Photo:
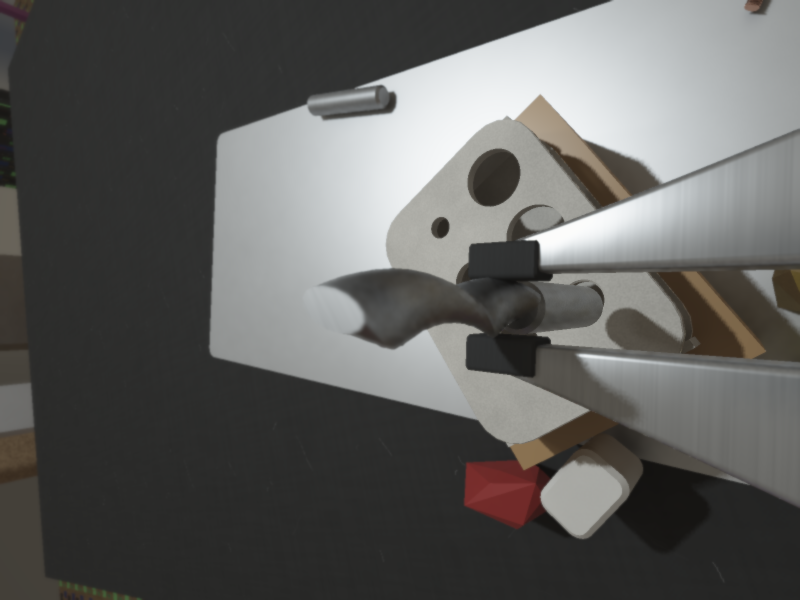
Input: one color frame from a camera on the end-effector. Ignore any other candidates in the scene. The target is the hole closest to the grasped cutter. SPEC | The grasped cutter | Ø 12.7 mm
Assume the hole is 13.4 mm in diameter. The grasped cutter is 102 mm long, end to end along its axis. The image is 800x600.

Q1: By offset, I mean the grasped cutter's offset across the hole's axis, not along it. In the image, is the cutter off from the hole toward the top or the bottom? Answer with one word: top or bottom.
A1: bottom

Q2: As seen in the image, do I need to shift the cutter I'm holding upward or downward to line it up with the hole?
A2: upward

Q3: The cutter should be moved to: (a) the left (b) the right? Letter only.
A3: a

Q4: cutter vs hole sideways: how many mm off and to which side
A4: 4.5 mm, right

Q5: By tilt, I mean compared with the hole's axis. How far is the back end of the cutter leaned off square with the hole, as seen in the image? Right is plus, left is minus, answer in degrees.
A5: -2°

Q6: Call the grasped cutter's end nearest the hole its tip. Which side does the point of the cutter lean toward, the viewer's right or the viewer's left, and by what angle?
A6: The viewer's right, 2°
